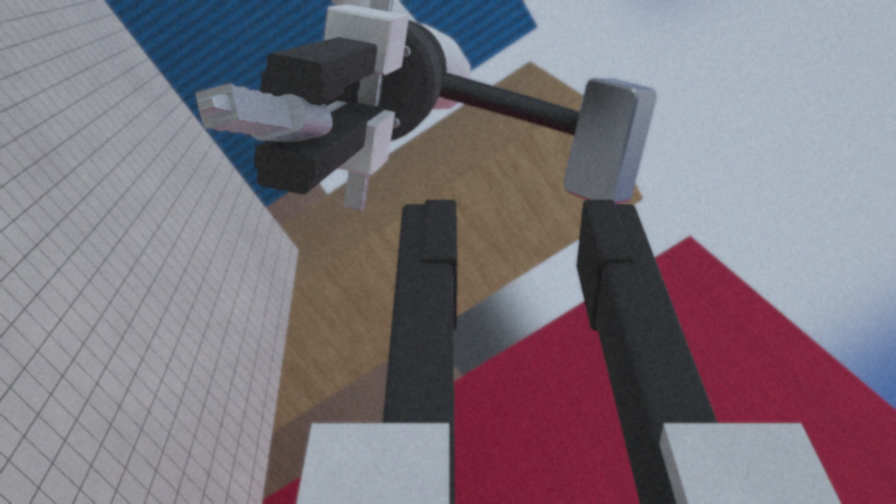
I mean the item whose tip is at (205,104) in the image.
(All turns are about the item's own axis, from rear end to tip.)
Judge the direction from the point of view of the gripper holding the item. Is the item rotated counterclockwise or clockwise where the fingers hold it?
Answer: Clockwise
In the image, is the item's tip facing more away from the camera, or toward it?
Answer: Toward
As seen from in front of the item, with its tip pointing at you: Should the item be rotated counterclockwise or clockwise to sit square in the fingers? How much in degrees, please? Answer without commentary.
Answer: Clockwise, 25.2 deg
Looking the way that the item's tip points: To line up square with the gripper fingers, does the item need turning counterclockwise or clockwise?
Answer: Counterclockwise
